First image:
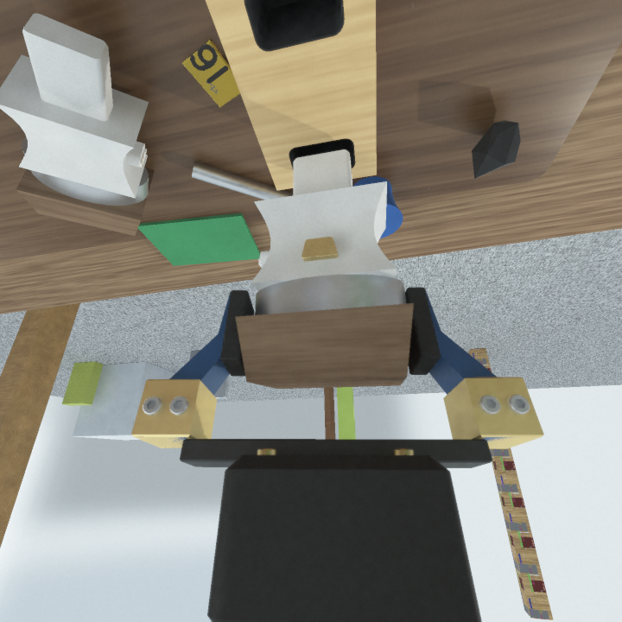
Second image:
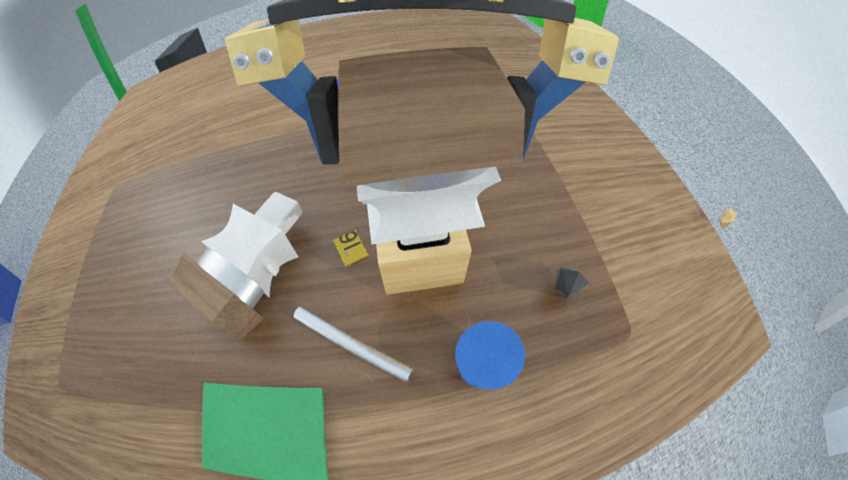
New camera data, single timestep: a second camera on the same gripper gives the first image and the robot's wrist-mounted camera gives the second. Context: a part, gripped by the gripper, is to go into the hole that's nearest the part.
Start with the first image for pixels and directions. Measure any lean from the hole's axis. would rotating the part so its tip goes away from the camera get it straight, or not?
yes
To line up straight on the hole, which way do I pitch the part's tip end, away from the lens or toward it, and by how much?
Away from the lens, 7.0°
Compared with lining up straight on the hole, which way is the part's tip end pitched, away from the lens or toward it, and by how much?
Toward the lens, 7.0°
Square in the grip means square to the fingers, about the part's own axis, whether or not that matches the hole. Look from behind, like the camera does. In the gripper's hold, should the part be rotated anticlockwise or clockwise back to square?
It should be rotated clockwise by 10.3 degrees.
